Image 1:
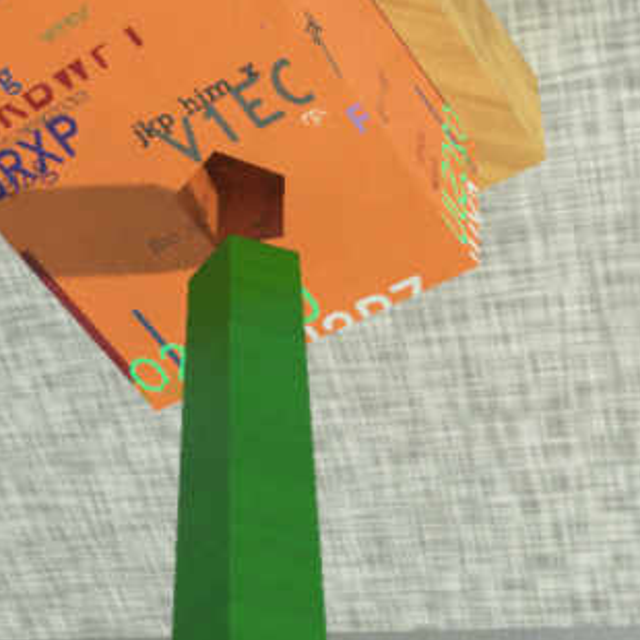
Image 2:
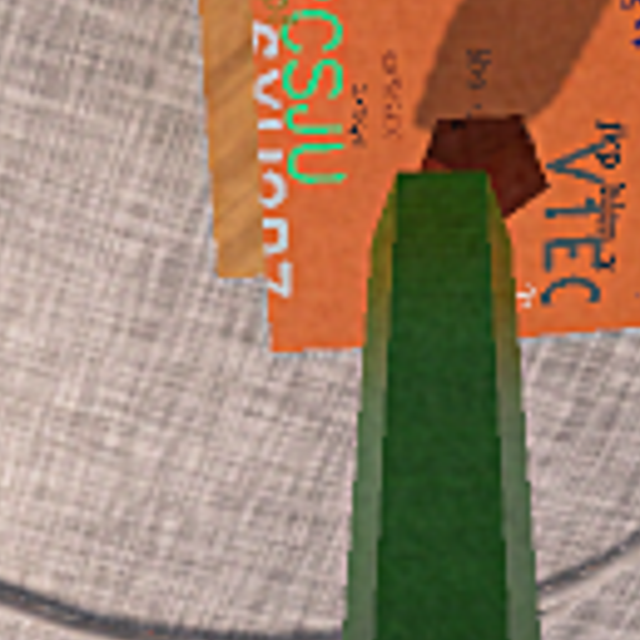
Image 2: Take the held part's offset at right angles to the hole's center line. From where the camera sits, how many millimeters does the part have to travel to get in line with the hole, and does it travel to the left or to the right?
6 mm, to the right

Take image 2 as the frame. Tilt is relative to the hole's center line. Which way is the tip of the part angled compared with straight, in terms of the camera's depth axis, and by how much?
Toward the camera, 4°

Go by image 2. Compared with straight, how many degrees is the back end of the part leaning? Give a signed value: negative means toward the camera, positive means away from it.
+4°

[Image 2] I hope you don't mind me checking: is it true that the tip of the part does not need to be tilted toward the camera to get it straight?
Yes

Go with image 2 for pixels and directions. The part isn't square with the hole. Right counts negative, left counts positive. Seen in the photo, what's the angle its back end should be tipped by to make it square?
-8°
